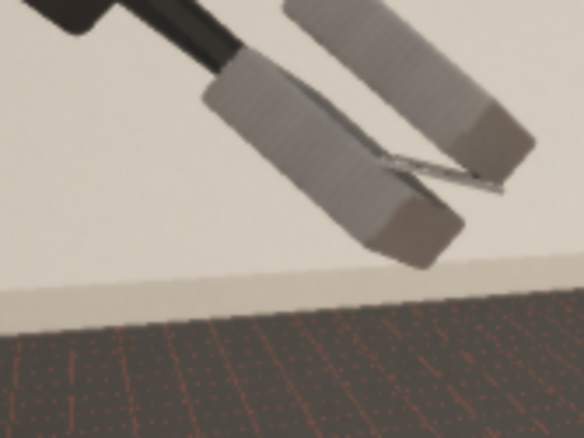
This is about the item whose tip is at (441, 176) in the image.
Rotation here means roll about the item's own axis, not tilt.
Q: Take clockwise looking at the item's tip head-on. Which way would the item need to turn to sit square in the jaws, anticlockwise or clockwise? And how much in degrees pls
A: clockwise, 27°

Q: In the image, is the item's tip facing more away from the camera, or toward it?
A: toward

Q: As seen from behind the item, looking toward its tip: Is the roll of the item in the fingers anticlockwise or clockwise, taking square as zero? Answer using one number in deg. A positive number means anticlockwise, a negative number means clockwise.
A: -27

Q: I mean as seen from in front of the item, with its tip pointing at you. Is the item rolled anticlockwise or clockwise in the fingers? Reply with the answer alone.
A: anticlockwise
